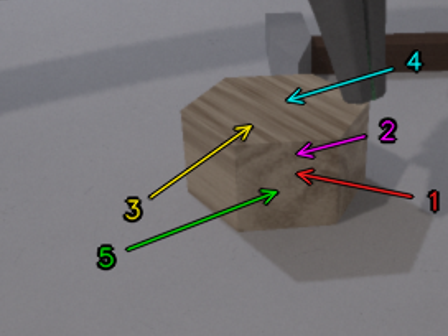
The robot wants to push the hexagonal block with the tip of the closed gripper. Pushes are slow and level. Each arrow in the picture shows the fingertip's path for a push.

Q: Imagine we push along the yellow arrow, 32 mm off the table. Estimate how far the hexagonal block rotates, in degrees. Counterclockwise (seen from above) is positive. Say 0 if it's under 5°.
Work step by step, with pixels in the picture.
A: The push goes from (150, 197) to (250, 126).
In the picture, it goes mostly right.
The center of mass is at (277, 146). Projected to the push's height, it's at (277, 127).
The push's line passes above the center of mass.
Pushing right, above the center of mass, turns it clockwise.
Answer: -13
